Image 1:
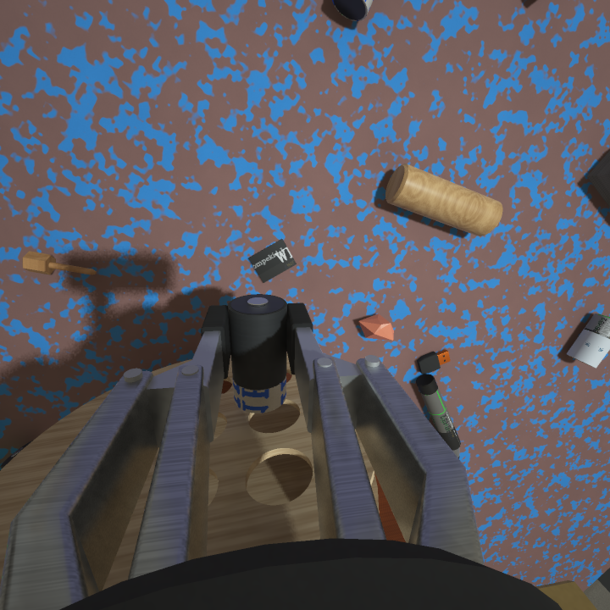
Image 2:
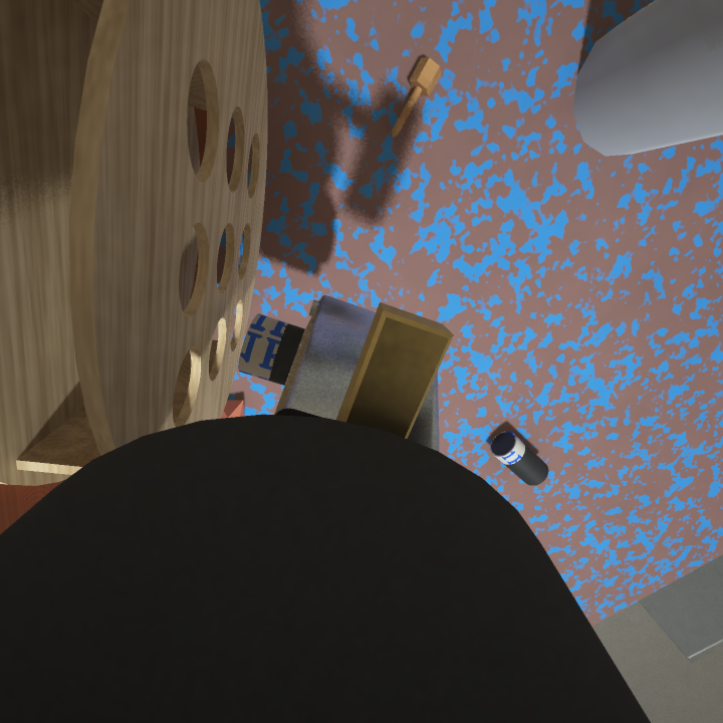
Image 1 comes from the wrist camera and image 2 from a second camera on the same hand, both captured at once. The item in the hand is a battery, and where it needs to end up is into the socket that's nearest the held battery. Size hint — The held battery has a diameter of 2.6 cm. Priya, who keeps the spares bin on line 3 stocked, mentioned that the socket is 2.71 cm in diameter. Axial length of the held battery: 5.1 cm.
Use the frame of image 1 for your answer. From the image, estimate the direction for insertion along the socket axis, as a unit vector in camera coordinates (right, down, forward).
[0.11, 0.95, 0.31]
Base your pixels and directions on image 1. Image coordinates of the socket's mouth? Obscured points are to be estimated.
(274, 414)
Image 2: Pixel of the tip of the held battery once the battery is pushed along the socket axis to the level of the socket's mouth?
(219, 337)
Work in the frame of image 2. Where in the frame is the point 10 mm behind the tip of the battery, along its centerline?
(271, 349)
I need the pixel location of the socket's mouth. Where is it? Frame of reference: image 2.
(218, 349)
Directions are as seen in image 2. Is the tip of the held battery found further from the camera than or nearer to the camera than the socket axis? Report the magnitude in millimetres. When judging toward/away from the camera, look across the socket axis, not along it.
1.5 mm nearer
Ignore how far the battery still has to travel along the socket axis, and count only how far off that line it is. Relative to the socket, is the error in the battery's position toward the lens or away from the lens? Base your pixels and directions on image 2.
Toward the lens
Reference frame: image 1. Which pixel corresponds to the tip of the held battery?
(260, 396)
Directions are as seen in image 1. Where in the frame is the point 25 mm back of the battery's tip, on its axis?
(259, 352)
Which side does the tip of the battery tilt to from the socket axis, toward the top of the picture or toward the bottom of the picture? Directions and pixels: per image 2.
Up
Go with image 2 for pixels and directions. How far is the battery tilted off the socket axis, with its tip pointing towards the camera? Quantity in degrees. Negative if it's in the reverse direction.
-2
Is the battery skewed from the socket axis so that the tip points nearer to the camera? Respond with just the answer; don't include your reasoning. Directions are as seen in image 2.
No
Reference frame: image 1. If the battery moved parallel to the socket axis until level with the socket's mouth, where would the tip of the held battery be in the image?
(264, 416)
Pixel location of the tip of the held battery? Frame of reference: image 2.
(248, 342)
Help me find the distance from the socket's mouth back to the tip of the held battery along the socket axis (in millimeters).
12.1
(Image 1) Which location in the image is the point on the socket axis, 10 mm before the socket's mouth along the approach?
(271, 397)
